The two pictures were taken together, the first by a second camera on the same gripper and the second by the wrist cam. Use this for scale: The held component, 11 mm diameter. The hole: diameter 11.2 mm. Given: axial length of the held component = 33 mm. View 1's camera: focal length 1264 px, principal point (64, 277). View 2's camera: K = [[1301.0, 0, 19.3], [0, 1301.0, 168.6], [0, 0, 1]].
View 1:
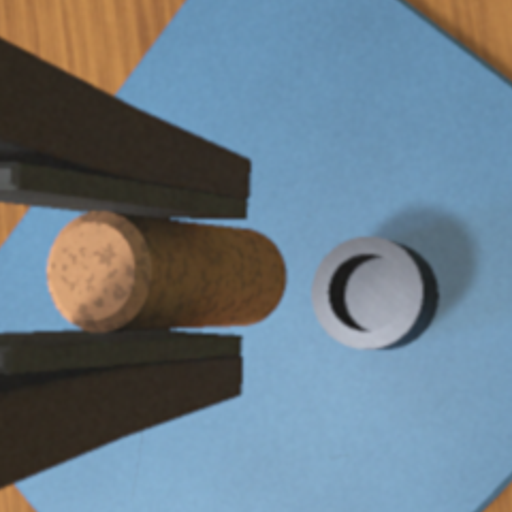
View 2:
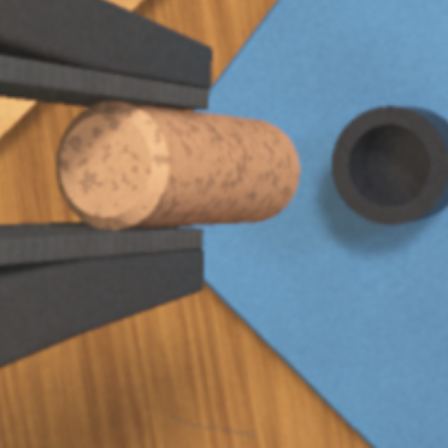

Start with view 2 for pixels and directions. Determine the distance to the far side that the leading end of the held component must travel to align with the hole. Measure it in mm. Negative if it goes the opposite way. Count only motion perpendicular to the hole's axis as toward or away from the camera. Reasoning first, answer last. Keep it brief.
View 2: tip at (253, 171), hole at (388, 165)
View 1: tip at (244, 277), hole at (365, 292)
Let g be the gap along the axis, d the offset away from view 2's camera, and s the offset downward in view 2
s ≈ -0.7 mm
In view 2 it looks 13.8 mm out along the axis: 0.3 g + 0.95 d + 0.01 s = 13.8
In view 1 it looks 13.3 mm out along the axis: 0.31 g - 0.93 d + 0.22 s = 13.3
Solving: g = 44.7 mm, d = 0.4 mm
So: -0.4
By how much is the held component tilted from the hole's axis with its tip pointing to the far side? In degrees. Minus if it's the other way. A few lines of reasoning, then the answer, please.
If it were straight, the held component would be seen about 23° from end-on
It's seen about 22° from end-on
Its tail end leans 23 - 22 = 1° to the near side, so its tip points to the far side
So: 1
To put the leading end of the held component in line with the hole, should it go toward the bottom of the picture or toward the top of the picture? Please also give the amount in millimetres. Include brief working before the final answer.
Tip at (253, 171), hole at (388, 165)
Gap along the axis ≈ 44.8 mm
Pushed straight in, it lands at (385, 160)
Its miss has a component of 4.9 px toward the top of the picture
Scale that way ≈ 7.4 px/mm
Offset = 4.9 / 7.4 = 0.7 mm
So: 0.7 mm down
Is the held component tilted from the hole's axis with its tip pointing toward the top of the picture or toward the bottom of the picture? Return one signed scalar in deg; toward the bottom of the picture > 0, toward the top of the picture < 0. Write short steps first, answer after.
Tip at (253, 171)
30 mm back along its center line: (122, 165)
If it were straight, that would be at (116, 181)
The difference has a component of 15.3 px toward the top of the picture
At about 11.49 px/mm, that's 15.3 / 11.49 = 1.3 mm
Its tail end leans asin(1.3 / 30) = 2° that way, so its tip points toward the bottom of the picture
So: 2
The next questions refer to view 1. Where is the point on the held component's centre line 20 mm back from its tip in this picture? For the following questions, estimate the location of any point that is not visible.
(161, 274)
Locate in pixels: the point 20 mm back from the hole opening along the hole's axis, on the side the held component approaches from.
(317, 284)
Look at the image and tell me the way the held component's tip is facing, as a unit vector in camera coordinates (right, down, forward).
[0.53, 0.02, 0.85]
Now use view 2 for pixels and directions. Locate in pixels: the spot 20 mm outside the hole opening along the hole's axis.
(337, 169)
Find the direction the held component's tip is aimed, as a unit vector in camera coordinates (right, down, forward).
[0.53, 0.02, 0.85]
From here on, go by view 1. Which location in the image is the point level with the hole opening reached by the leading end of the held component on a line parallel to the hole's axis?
(368, 297)
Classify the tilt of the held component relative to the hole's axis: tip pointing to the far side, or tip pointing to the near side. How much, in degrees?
1 degree to the near side
